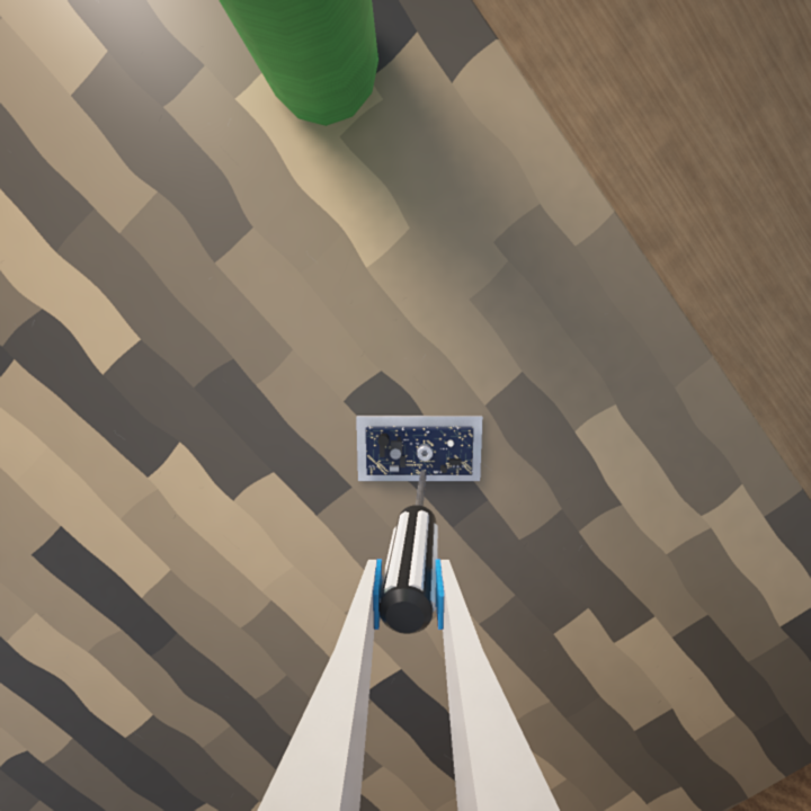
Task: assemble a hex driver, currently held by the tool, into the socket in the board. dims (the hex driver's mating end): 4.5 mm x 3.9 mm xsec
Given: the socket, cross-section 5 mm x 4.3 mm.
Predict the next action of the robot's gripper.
Swing the hex driver's back end 5.2 degrees right and 2.8 degrees toward the camera, pivoting on its tip. Shift the hex driver 2.5 mm right and 9.4 mm toward the camera. Then guide it straight in.
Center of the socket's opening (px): (425, 453)
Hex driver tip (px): (423, 472)
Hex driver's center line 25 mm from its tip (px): (421, 489)
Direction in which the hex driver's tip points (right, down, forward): [0.08, -0.27, 0.96]
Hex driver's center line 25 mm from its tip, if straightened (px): (424, 486)
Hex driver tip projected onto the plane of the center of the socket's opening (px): (422, 467)
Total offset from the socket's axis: 9.7 mm
